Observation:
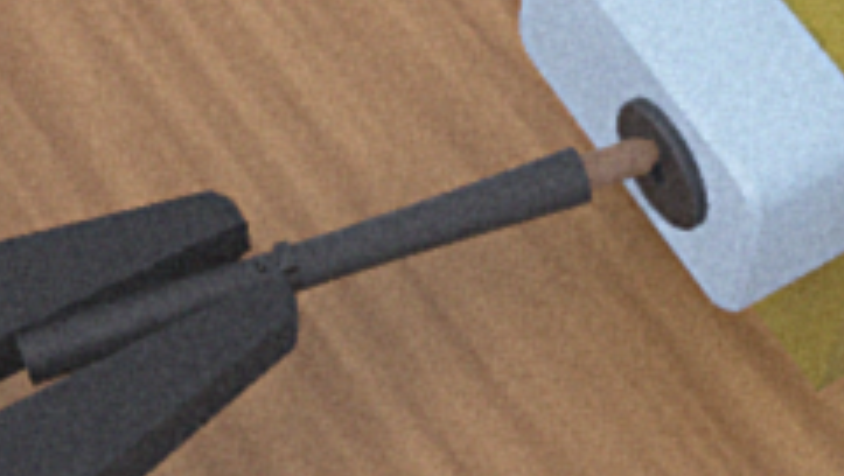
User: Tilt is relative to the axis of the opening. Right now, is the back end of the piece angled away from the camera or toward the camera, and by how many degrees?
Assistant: Away from the camera, 3 degrees
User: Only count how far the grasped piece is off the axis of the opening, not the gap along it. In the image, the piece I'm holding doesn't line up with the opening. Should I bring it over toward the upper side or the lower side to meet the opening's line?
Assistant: lower
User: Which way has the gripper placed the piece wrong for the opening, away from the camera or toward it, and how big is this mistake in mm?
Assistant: Toward the camera, 4.0 mm.
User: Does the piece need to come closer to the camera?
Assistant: No.
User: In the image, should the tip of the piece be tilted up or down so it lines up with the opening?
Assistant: up
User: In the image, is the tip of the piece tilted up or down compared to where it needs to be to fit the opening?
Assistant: down
